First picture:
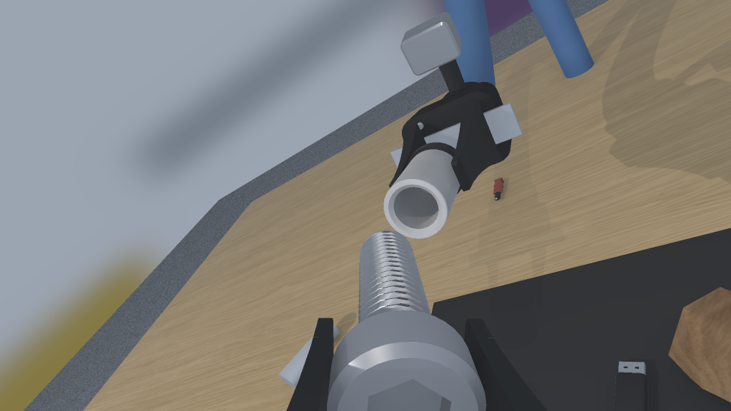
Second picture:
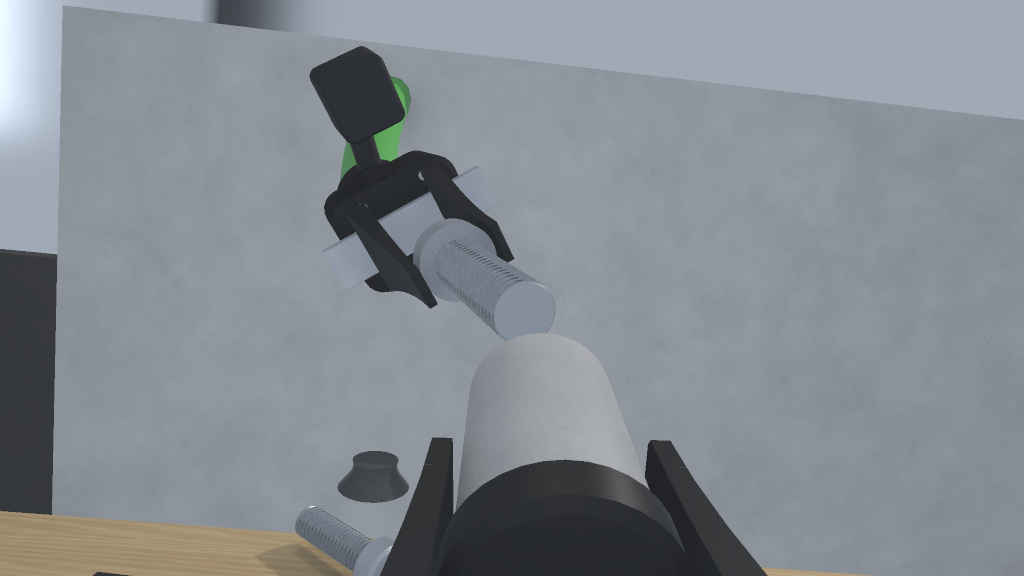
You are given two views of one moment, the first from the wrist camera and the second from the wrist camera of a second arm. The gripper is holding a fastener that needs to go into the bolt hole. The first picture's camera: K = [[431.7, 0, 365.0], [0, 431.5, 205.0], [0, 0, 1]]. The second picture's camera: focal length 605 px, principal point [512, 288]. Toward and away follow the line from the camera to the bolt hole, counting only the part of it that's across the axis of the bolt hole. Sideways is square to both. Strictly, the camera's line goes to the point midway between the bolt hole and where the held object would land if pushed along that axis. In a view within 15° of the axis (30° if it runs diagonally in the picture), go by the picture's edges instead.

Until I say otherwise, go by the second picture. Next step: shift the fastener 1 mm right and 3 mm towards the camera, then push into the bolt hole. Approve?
No. That move goes the wrong way. Tilt the fastener's back end 21° right, pivoting on its tip. Shift the fastener 1 mm right and 3 mm away from the camera. Then slide it straight in.
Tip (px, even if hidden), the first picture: [386, 254]
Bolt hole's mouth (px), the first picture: [414, 210]
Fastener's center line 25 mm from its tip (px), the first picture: [390, 286]
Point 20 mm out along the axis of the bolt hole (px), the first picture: [403, 229]
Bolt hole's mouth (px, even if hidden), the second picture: [539, 398]
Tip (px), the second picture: [526, 314]
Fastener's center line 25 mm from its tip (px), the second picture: [496, 291]
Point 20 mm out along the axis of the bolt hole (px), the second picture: [535, 359]
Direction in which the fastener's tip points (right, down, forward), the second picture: [0.37, 0.26, -0.89]
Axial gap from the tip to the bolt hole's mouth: 46 mm
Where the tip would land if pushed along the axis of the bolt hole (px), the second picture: [533, 387]
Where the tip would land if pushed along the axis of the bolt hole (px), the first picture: [415, 204]
